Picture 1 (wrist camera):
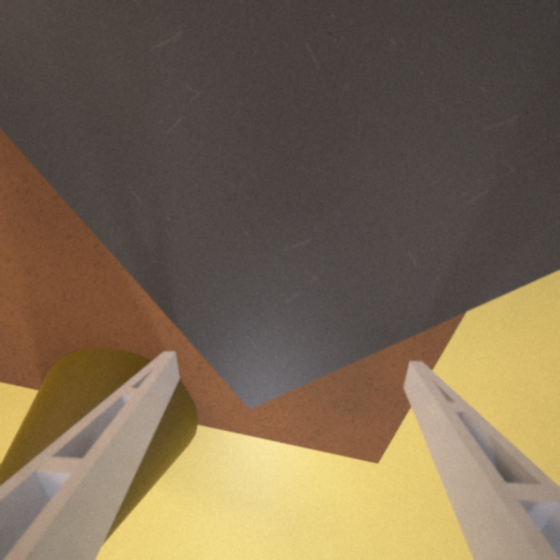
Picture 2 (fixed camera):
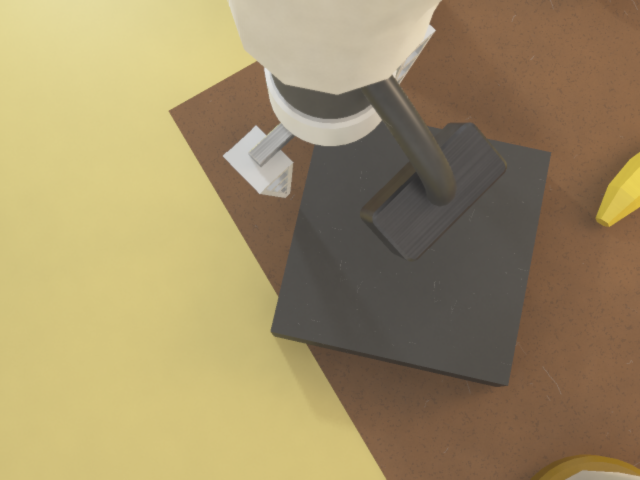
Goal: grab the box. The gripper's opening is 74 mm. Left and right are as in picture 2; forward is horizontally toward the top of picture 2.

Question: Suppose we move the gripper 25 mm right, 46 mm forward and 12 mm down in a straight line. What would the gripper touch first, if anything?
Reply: The box
